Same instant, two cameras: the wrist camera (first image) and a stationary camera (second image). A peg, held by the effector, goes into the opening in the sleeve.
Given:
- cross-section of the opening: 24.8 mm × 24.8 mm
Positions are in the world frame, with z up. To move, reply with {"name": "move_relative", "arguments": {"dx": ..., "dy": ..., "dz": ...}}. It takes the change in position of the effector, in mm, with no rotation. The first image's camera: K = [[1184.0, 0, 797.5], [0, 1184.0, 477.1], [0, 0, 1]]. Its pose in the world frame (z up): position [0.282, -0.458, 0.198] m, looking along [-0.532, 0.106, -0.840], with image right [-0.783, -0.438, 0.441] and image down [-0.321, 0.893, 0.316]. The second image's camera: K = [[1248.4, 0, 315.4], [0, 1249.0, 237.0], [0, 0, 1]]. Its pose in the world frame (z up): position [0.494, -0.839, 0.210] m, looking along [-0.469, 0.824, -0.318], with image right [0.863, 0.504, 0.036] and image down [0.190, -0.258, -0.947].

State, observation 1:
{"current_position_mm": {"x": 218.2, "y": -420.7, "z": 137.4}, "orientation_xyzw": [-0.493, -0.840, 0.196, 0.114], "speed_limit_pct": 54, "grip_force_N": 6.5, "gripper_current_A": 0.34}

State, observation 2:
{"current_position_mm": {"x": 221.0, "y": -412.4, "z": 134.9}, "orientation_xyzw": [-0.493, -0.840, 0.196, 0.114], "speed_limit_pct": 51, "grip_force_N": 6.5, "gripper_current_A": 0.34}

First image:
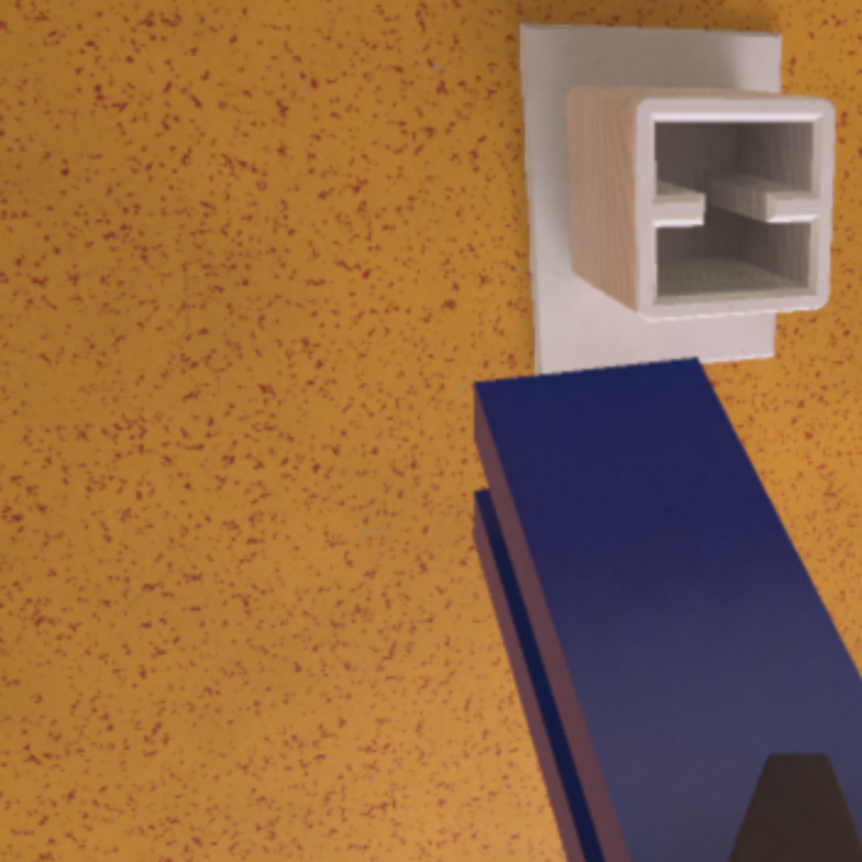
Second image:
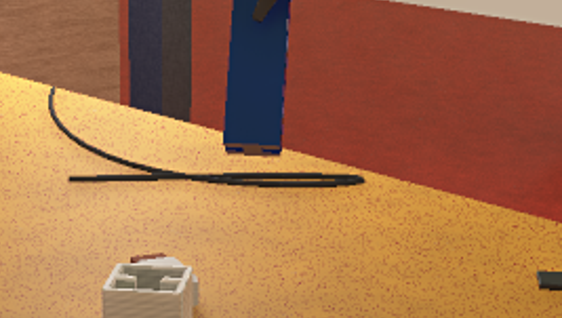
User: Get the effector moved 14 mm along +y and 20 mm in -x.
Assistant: {"name": "move_relative", "arguments": {"dx": -20.0, "dy": 14.0, "dz": 0.0}}

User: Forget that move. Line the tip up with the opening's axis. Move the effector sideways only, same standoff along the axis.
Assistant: {"name": "move_relative", "arguments": {"dx": -26.4, "dy": -32.8, "dz": 0.0}}

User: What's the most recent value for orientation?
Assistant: [-0.493, -0.840, 0.196, 0.114]

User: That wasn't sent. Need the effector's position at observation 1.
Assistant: {"x": 218.2, "y": -420.7, "z": 137.4}
